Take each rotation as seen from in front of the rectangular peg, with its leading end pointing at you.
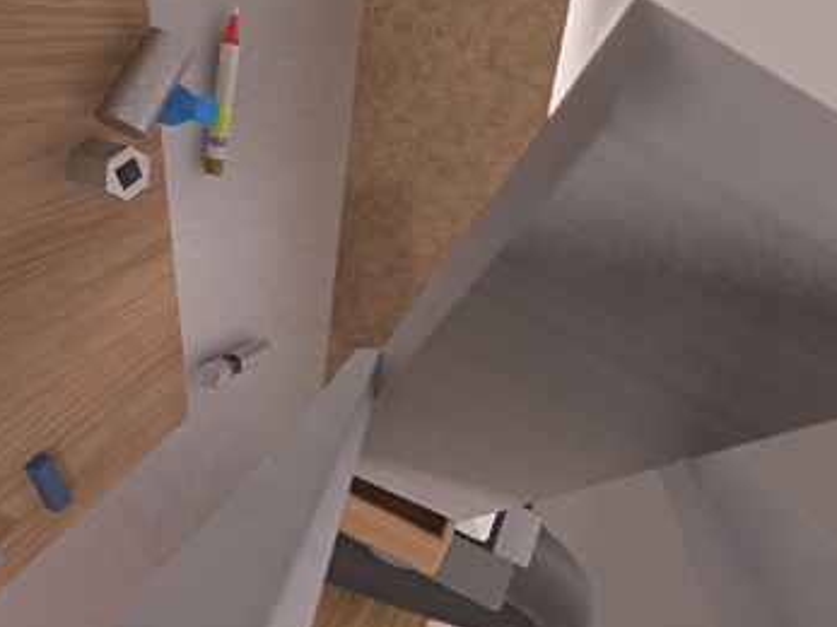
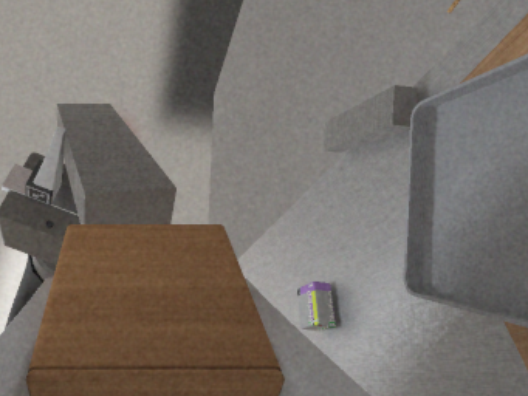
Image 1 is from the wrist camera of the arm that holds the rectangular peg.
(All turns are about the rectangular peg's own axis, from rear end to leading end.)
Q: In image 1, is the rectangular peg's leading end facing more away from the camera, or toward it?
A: Away
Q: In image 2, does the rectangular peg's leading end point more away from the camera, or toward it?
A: Toward
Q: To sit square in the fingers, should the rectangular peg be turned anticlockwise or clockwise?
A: Clockwise
